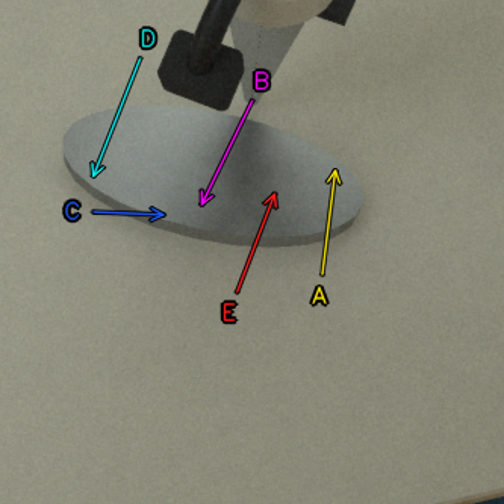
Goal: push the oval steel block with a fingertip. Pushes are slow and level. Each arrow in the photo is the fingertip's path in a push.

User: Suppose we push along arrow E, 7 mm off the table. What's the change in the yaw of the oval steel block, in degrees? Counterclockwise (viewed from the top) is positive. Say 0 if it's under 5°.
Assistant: 22
